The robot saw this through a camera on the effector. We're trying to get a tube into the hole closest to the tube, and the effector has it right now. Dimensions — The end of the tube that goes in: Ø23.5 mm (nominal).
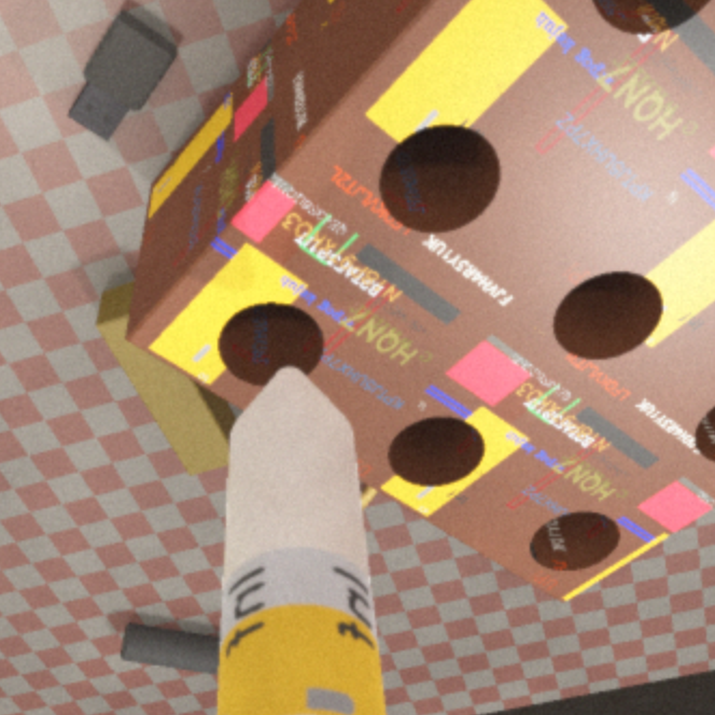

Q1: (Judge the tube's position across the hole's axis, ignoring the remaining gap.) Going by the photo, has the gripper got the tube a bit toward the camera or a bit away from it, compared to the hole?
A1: A bit toward the camera, 6.4 mm.
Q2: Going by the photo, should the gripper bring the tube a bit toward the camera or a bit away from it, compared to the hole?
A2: A bit away from the camera, 6.4 mm.
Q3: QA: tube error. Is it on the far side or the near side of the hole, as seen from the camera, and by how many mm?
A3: Near side, 6.4 mm
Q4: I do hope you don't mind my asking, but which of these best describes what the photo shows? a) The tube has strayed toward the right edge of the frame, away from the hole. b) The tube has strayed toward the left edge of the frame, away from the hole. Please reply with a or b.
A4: a
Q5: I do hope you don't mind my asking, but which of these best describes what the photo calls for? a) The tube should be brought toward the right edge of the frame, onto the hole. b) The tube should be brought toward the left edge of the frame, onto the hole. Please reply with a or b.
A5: b
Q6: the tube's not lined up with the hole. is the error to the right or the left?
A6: to the right
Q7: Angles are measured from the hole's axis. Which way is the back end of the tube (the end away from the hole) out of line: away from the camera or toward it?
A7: Toward it
